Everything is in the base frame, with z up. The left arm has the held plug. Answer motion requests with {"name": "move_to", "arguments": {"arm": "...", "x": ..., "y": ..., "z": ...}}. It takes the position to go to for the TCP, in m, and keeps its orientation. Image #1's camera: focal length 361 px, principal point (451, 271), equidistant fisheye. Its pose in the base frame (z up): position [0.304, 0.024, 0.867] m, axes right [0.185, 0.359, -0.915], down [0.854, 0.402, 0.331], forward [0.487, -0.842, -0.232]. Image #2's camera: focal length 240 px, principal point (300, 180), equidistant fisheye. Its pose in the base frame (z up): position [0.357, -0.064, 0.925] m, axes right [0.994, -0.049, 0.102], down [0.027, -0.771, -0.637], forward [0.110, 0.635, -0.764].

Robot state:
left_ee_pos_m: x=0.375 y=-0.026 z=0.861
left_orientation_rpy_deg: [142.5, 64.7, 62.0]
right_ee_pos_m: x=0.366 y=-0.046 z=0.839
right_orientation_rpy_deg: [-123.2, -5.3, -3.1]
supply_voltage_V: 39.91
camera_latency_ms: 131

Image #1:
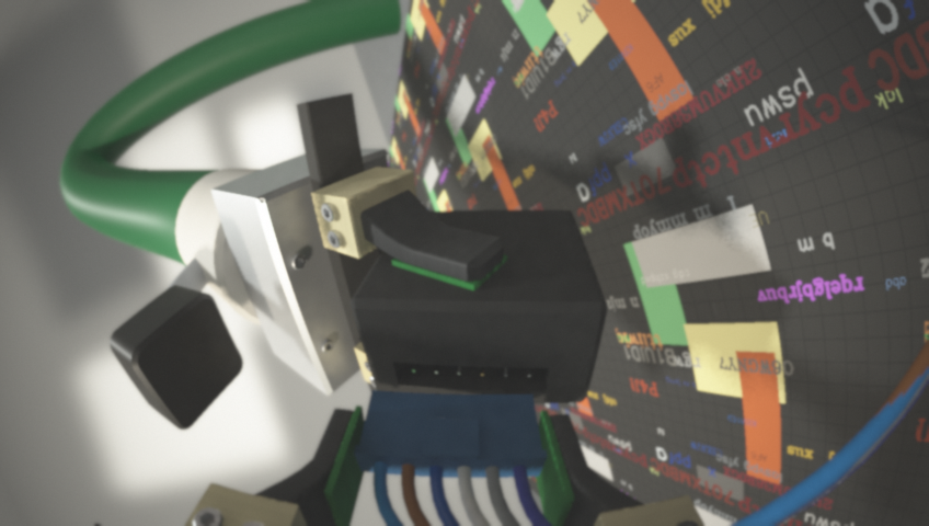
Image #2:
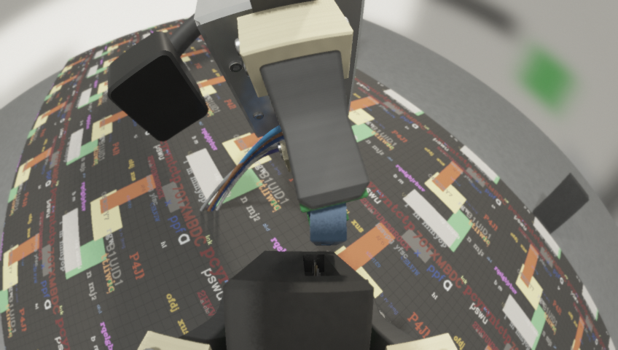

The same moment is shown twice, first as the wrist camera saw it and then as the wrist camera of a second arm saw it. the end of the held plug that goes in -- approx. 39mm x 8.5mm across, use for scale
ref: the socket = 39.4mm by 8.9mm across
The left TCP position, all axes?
x=0.375 y=-0.026 z=0.861
